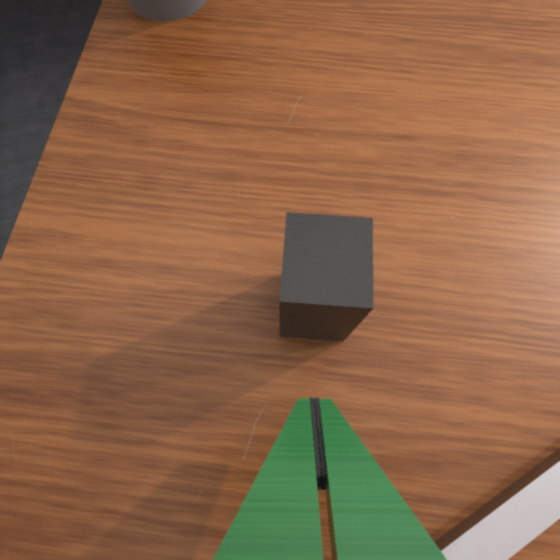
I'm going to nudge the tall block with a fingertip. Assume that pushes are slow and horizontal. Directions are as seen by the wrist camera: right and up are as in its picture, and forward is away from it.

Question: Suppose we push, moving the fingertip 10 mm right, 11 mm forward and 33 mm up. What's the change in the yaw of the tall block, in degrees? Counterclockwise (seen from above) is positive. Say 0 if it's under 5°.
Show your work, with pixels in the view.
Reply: The push goes from (313, 403) to (335, 316).
In the view, it goes mostly up.
The center of mass is at (319, 286).
The push's line passes right of the center of mass.
Pushing up, right of the center of mass, turns it counterclockwise.
Answer: 9
